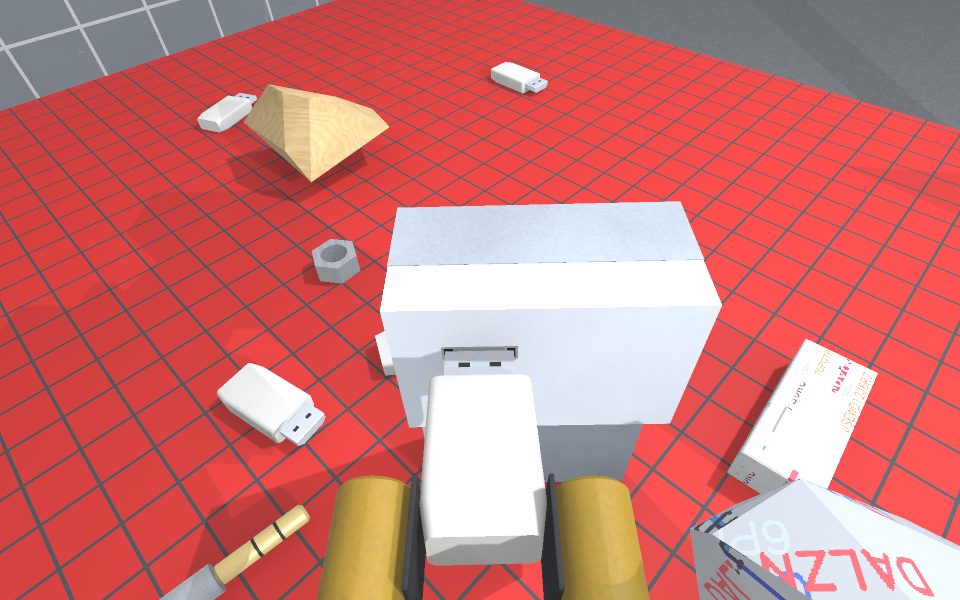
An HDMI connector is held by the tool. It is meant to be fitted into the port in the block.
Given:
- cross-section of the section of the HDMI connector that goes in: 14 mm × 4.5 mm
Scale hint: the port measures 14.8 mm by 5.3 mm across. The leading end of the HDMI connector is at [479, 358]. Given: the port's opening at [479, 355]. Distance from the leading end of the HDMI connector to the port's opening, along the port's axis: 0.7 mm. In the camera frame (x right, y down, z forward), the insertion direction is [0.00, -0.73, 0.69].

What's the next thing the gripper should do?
Swing the HDMI connector's tail end 11 degrees away from the camera, pivoting on its tip. Then push it straight in.

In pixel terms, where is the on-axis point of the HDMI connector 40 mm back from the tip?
[484, 544]

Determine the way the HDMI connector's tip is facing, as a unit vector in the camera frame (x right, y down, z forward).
[-0.02, -0.59, 0.81]

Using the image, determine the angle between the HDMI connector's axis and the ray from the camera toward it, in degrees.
43 degrees

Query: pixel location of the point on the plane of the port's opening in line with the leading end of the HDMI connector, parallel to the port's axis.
[479, 355]
